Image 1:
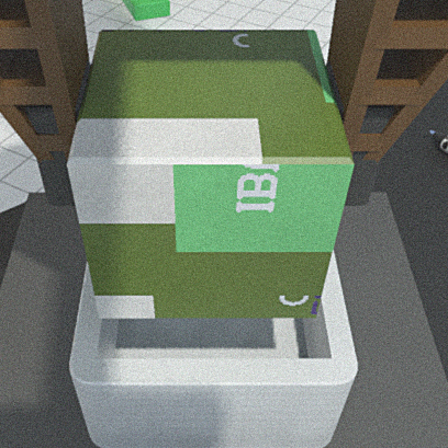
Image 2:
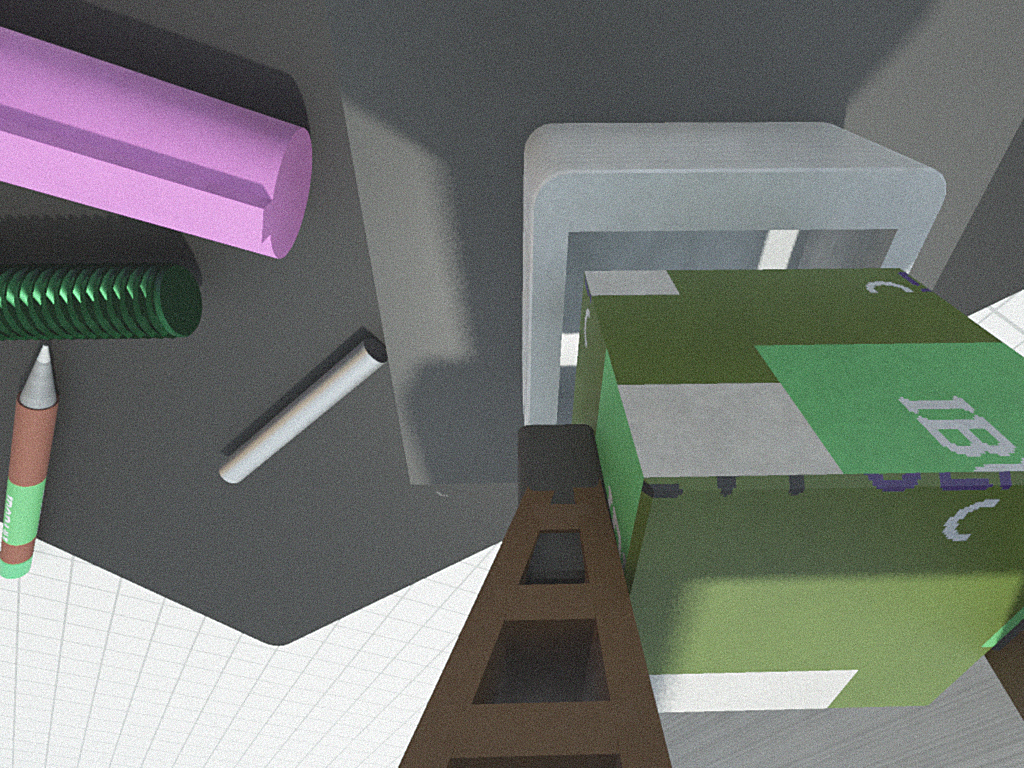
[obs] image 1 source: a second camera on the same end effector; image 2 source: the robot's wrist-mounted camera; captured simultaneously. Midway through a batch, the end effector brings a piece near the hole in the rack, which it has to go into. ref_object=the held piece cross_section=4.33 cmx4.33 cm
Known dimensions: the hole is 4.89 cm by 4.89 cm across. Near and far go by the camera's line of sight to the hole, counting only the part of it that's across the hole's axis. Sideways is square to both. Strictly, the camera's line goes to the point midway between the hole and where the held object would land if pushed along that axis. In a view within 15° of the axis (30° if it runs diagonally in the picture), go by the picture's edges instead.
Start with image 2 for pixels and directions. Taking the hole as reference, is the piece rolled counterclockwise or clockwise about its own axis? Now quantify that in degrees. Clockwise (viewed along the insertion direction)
0 deg
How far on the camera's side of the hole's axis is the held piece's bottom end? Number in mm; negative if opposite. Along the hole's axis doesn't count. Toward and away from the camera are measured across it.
1.4
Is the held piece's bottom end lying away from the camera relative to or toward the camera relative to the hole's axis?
toward
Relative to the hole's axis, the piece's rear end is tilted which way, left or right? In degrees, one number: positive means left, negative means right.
0
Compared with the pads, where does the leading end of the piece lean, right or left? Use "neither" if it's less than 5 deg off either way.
neither
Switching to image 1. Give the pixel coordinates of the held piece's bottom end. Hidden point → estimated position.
(206,245)
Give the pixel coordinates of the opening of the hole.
(212,272)
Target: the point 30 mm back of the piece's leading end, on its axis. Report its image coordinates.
(208,129)
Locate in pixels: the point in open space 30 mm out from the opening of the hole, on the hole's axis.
(215,168)
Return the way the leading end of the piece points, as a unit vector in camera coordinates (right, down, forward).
[0.00, 0.65, 0.76]
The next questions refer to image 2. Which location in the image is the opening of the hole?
(699,365)
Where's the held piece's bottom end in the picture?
(706,391)
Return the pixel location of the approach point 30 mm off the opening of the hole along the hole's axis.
(768,499)
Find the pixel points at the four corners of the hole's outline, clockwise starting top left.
(568,231), (898,228), (793,461), (553,465)
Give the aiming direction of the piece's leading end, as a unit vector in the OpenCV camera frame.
[-0.02, -0.60, 0.80]
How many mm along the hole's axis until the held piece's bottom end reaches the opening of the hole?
8.2 mm
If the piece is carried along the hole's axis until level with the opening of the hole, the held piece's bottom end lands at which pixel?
(692,362)
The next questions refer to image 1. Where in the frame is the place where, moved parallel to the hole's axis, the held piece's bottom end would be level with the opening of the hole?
(206,269)
